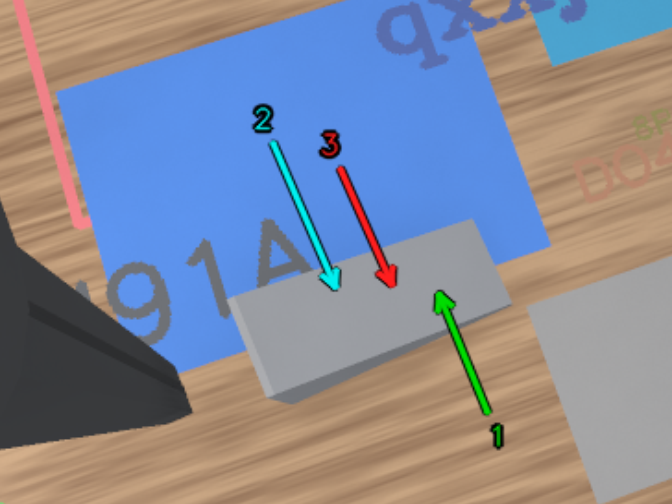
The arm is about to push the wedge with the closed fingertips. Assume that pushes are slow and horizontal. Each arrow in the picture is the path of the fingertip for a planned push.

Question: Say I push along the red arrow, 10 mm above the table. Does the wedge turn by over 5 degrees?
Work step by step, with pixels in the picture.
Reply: The push goes from (340, 169) to (391, 284).
In the picture, it goes mostly down.
The center of mass is at (349, 318).
The push's line passes right of the center of mass.
Pushing down, right of the center of mass, turns it clockwise.
Answer: Yes.
